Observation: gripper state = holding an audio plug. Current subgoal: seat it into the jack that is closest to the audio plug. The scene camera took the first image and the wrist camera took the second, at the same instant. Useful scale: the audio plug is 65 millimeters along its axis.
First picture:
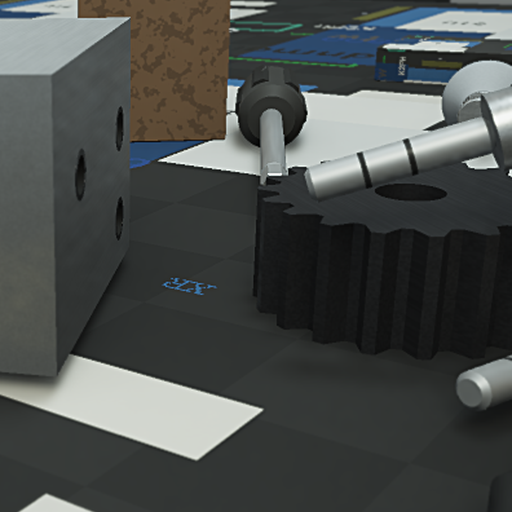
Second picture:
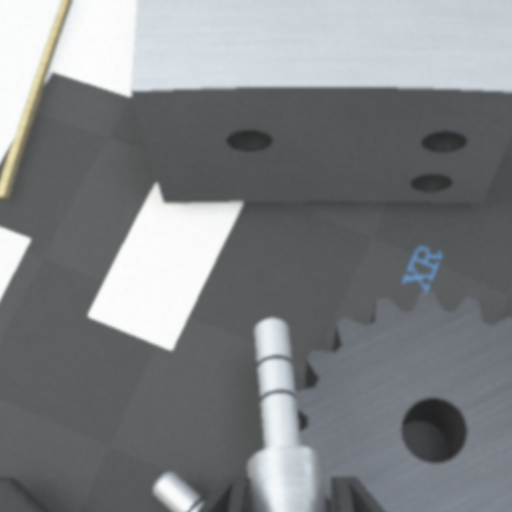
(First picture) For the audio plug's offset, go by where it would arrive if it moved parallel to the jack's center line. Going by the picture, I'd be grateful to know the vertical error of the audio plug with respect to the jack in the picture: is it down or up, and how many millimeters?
Down, 1 mm

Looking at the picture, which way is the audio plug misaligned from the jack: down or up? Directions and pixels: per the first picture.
Down

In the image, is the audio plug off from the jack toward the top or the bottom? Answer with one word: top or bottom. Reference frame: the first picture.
bottom

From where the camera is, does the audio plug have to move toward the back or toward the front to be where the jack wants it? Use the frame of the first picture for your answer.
front

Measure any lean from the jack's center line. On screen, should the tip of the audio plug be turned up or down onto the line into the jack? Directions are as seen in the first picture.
up

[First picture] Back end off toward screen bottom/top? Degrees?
Toward screen top, 19°

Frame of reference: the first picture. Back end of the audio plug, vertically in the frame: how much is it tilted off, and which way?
19°, up
